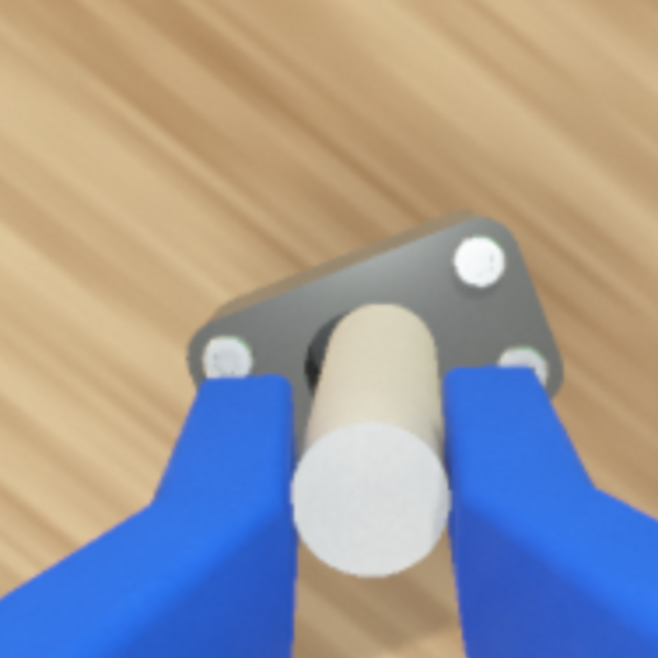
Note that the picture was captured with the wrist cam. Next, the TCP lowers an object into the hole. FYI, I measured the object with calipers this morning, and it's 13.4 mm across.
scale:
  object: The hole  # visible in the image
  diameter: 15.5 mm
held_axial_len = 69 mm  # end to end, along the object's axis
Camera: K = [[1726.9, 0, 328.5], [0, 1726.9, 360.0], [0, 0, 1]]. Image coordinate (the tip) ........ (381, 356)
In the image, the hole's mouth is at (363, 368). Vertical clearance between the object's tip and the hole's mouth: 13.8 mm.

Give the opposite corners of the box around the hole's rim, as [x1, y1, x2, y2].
[305, 309, 422, 426]

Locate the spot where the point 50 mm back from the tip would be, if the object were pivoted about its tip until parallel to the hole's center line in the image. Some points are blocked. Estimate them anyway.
(388, 416)

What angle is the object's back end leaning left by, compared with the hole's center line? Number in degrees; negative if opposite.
+2

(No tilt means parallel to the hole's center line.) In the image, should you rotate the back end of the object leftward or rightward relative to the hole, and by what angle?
Rightward, 2°

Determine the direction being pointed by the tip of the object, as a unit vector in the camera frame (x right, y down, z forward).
[0.04, -0.18, 0.98]

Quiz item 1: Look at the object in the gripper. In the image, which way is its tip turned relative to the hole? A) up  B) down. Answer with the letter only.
A

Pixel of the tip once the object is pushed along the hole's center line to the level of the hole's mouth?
(380, 344)

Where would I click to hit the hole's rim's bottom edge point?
(363, 426)

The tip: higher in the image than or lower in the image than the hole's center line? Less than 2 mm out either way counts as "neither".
higher

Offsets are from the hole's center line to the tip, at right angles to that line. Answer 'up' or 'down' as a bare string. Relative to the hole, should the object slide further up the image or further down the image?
down

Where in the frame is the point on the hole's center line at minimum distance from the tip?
(364, 381)

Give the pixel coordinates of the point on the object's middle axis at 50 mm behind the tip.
(374, 449)

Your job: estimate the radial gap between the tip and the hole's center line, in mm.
3.8 mm
